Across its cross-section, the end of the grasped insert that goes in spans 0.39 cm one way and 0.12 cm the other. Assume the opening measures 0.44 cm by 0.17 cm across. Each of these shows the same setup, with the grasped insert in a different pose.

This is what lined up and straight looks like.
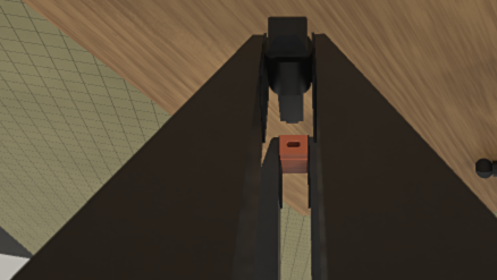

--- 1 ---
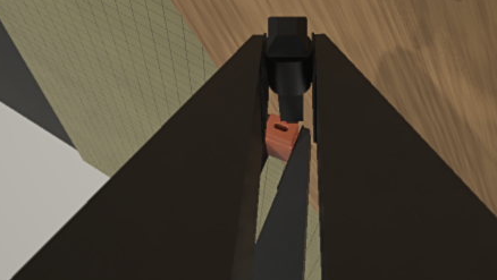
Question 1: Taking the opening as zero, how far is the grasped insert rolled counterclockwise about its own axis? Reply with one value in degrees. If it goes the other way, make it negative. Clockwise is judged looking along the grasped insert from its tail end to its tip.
22
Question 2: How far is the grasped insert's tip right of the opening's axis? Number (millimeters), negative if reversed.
3.5
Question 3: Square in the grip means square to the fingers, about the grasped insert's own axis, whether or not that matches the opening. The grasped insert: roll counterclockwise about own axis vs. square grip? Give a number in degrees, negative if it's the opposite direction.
0

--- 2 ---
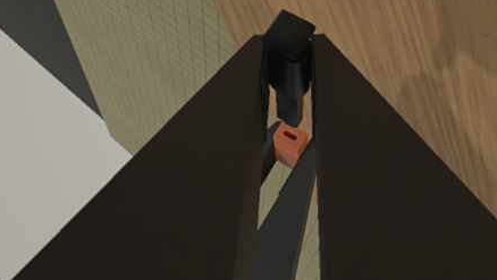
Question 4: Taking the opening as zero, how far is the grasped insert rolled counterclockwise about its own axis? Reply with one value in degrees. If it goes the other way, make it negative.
0
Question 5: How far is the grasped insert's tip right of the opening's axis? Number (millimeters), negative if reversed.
-0.1
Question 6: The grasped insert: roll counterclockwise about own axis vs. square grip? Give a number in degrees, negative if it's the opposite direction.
-31

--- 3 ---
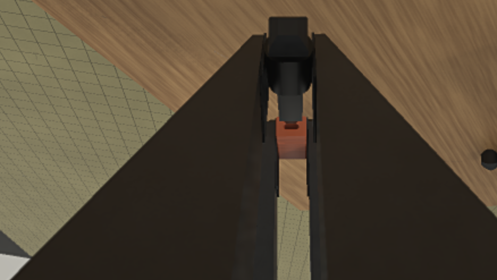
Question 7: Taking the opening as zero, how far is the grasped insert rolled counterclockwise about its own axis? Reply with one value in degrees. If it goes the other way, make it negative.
0
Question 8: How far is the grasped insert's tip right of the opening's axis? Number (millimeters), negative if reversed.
0.0
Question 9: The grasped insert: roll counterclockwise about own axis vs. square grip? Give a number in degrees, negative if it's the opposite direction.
0

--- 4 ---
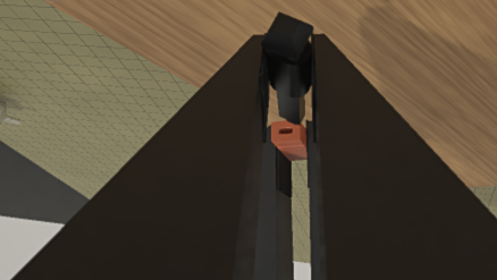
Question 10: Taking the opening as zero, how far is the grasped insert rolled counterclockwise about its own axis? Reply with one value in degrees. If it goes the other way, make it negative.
-26
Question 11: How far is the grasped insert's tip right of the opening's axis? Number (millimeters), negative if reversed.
3.4
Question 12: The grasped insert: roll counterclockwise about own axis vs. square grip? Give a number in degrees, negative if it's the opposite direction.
-26

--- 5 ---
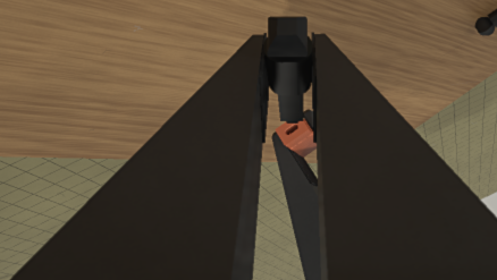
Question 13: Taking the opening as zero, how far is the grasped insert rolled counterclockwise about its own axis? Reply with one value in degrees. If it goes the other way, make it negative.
-31
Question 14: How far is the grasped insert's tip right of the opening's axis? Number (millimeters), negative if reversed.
3.5
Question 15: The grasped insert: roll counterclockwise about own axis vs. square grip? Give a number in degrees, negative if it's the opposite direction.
0

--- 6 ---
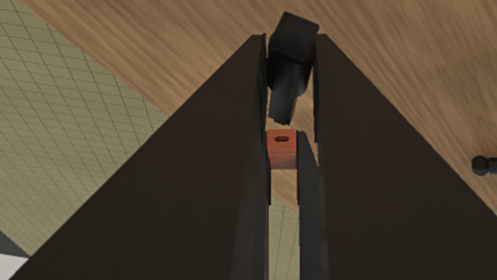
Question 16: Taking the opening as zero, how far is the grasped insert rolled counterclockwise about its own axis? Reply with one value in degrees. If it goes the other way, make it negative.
-23
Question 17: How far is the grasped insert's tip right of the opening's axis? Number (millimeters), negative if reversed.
0.0
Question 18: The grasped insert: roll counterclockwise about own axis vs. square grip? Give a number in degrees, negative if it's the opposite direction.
-23

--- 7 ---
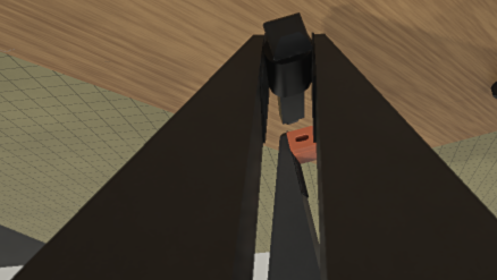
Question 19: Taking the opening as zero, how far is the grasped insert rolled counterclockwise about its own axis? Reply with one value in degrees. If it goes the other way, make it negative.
5
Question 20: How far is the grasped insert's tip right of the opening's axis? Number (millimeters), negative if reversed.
-0.1
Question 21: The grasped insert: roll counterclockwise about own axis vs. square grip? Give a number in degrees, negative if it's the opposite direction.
18
